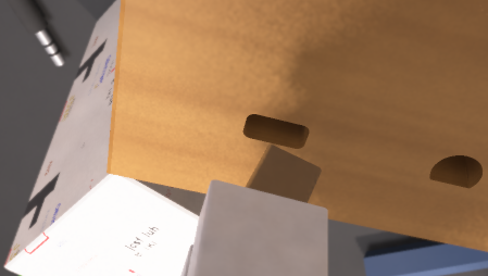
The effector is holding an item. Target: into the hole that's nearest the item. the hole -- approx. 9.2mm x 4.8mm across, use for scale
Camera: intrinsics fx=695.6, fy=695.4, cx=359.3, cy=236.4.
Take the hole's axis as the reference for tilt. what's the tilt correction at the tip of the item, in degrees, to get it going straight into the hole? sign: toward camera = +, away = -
+3°
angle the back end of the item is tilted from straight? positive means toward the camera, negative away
+3°
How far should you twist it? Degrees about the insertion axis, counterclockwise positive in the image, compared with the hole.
+2
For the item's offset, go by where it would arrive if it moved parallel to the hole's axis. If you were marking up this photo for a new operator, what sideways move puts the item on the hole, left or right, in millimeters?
Left, 2.6 mm
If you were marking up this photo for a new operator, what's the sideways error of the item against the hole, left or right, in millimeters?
Right, 2.6 mm
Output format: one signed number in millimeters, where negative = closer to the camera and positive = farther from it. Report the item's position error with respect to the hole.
-1.1
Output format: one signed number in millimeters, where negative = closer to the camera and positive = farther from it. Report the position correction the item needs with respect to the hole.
1.1
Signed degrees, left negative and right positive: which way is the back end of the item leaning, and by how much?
-16°
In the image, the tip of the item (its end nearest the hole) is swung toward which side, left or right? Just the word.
right
